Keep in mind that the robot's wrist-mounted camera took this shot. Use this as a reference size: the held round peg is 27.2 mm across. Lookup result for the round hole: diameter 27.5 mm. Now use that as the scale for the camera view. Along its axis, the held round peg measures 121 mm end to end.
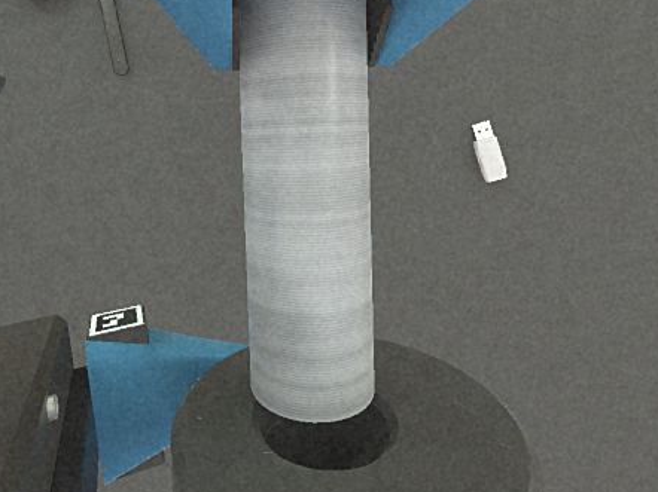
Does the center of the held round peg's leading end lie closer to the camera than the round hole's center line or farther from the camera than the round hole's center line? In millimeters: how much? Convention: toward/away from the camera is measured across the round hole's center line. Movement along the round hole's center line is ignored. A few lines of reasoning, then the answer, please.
Tip at [311, 382], round hole at [322, 415]
Gap along the axis ≈ 4.8 mm
Pushed straight in, it lands at [312, 403]
Its miss has a component of 11.6 px farther from the camera
Scale that way ≈ 2.87 px/mm
Offset = 11.6 / 2.87 = 4.0 mm
Answer: farther, 4.0 mm
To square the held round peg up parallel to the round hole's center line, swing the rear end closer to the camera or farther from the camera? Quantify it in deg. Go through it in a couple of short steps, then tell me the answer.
If it were straight, the held round peg would be seen about 59° from end-on
It's seen about 59° from end-on
Its rear end leans 59 - 59 = 0°
Answer: 0°
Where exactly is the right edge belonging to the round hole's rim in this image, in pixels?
[388, 418]
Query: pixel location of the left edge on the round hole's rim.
[259, 411]
